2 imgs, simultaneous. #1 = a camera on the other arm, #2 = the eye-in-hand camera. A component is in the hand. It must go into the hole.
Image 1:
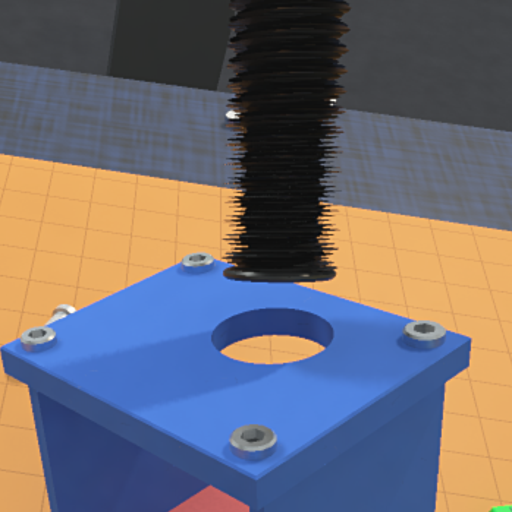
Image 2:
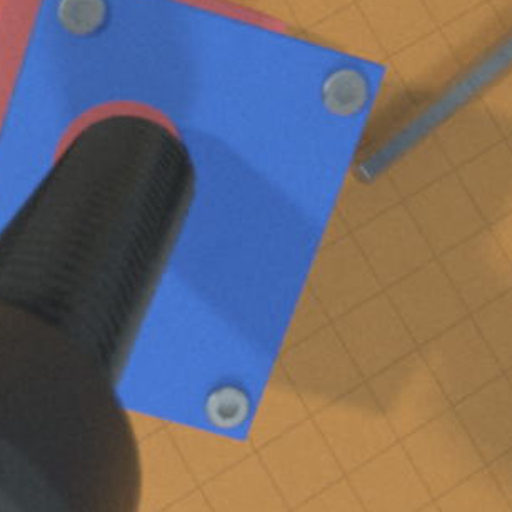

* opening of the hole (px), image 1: (271, 334)
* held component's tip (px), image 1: (278, 278)
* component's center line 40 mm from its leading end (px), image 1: (287, 34)
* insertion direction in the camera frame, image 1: [0.14, 0.85, 0.50]
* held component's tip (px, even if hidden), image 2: (128, 177)
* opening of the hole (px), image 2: (121, 169)
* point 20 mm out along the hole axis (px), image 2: (143, 200)
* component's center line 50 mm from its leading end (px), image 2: (49, 312)
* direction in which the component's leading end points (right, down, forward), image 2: [0.30, -0.29, 0.91]
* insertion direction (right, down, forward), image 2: [-0.03, -0.22, 0.98]
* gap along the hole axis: 11 mm
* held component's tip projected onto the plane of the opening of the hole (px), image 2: (117, 161)
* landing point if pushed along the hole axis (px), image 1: (279, 333)
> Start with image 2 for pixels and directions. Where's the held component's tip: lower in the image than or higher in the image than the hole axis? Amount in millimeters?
higher, 1 mm
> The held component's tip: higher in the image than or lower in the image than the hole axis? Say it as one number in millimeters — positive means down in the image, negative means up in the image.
-1
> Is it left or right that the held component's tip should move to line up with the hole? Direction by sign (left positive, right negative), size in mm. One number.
-1
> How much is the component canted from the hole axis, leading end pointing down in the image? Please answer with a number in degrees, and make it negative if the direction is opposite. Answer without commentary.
-5
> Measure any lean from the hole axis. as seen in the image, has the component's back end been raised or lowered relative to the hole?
it's been lowered.
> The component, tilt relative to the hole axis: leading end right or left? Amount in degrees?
right, 19°
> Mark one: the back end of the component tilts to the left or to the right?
left
